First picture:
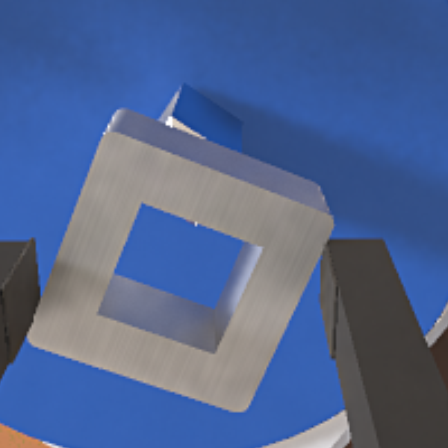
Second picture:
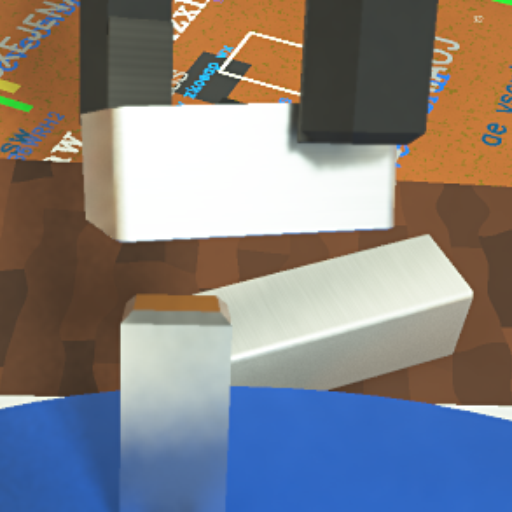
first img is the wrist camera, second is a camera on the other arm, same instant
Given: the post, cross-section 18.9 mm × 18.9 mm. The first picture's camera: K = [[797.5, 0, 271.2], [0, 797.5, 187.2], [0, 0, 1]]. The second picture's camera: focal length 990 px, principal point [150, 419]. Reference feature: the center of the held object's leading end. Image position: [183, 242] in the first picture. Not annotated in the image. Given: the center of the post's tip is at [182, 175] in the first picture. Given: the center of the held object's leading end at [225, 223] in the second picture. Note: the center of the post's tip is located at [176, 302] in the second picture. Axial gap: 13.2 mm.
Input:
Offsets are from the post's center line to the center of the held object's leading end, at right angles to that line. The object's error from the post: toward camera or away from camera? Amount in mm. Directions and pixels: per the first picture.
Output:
Away from camera, 10 mm.
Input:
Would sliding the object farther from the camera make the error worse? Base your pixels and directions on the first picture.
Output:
Yes
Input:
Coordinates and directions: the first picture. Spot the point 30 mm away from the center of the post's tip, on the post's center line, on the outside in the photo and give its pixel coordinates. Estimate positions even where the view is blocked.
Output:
[170, 225]
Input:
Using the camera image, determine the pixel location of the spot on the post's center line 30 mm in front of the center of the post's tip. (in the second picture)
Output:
[180, 126]
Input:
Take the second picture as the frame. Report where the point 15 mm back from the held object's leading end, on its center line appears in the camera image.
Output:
[224, 137]
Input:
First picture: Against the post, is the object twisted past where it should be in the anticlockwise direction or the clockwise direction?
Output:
anticlockwise
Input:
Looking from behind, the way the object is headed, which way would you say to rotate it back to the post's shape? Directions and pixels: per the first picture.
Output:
Clockwise.
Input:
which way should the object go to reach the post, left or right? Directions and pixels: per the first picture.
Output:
left
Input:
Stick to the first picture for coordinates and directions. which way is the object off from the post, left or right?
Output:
right
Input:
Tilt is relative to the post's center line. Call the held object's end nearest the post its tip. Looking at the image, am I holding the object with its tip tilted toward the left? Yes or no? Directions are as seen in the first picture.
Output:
Yes
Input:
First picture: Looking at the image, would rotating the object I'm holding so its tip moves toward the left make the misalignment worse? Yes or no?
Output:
Yes
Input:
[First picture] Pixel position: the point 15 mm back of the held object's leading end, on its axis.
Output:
[180, 271]
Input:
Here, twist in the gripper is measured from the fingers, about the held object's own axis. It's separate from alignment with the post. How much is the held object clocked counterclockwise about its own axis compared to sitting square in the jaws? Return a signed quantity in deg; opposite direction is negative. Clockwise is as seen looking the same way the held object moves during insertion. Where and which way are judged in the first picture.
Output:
-23
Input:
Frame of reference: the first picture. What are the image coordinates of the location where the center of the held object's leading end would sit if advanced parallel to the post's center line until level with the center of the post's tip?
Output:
[187, 219]
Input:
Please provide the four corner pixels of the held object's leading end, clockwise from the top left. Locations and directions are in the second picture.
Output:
[84, 219], [306, 209], [398, 229], [117, 242]
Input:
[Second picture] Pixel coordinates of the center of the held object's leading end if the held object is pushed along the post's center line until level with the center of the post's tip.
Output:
[222, 296]
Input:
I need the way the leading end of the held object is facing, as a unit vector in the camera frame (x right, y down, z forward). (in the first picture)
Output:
[-0.07, -0.31, 0.95]
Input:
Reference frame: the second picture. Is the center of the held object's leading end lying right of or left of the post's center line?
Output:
right
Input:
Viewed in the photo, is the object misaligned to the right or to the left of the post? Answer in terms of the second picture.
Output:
Right
